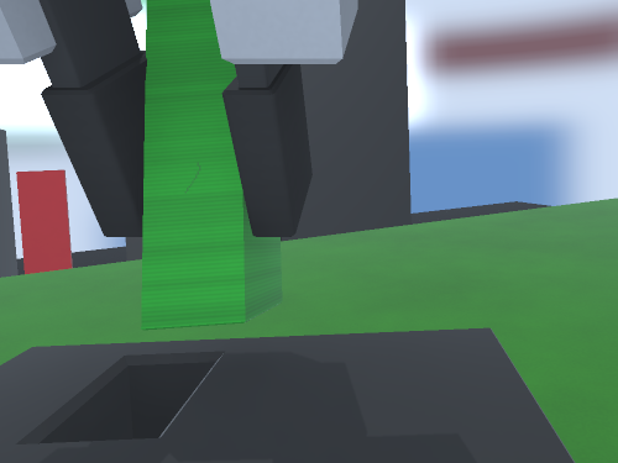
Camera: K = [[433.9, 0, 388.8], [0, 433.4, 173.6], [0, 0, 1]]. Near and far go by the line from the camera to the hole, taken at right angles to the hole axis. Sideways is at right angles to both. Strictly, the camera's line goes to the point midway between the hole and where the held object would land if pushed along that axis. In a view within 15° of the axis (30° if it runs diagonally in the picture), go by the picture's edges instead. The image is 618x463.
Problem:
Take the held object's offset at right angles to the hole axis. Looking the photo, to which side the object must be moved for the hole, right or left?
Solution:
Left
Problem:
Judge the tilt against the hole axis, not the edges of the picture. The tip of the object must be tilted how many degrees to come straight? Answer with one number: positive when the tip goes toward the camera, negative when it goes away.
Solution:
-12.0°
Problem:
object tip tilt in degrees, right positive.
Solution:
-3.5
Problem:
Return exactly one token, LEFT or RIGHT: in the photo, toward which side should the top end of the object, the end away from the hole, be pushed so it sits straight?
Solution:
LEFT
